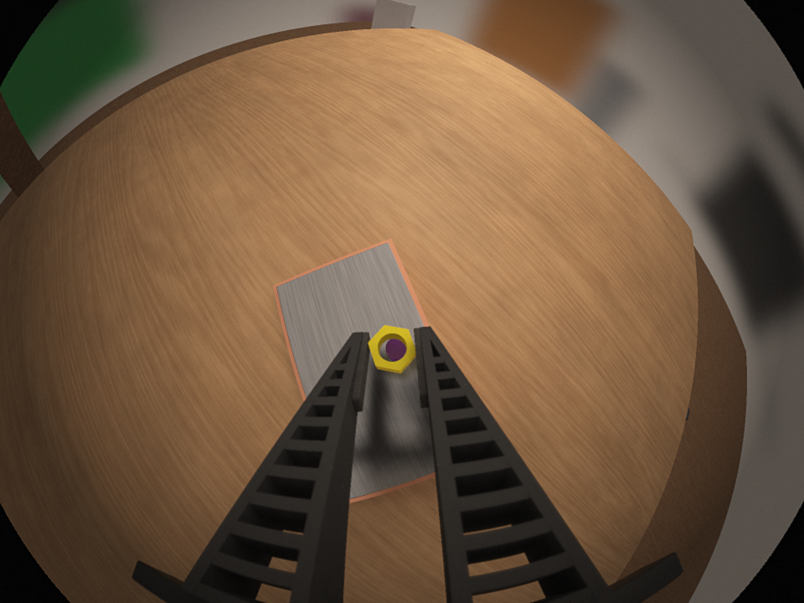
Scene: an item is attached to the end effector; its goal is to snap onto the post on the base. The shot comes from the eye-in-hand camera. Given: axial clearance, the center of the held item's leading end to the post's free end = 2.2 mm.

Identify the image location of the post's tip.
[397, 347]

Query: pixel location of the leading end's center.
[393, 352]

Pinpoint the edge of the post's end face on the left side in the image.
[385, 347]

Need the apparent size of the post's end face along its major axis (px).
24

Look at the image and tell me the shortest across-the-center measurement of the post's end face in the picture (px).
23

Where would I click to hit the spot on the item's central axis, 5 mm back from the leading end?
[392, 349]

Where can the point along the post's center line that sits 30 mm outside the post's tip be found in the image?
[391, 333]

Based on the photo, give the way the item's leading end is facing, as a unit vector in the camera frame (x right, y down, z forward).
[0.02, 0.40, 0.92]

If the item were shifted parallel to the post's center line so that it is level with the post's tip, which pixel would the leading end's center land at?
[393, 352]

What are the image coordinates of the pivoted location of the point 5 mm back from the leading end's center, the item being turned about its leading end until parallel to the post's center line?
[392, 350]

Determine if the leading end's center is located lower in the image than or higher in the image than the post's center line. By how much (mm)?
2.0 mm lower

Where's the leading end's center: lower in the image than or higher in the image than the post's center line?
lower

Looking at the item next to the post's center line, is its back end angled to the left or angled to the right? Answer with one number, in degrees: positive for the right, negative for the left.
2

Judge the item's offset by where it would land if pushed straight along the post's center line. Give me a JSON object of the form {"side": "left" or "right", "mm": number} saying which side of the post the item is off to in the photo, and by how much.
{"side": "left", "mm": 1.5}

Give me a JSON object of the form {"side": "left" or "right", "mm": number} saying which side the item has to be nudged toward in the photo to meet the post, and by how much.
{"side": "right", "mm": 1.5}

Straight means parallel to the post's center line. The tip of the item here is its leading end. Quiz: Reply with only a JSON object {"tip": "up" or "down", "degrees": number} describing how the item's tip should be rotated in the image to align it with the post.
{"tip": "up", "degrees": 4}

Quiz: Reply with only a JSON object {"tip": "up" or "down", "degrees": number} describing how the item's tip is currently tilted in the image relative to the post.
{"tip": "down", "degrees": 4}
